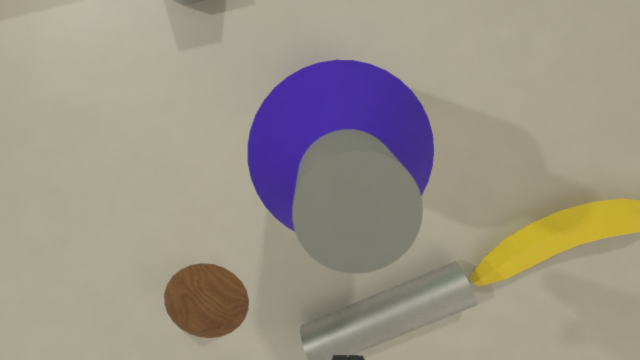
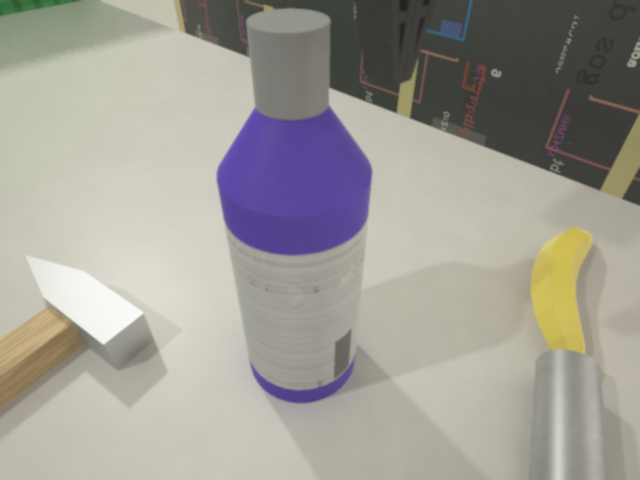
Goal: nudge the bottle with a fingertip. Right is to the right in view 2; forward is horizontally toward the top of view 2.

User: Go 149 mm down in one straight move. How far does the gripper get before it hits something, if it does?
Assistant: About 92 mm
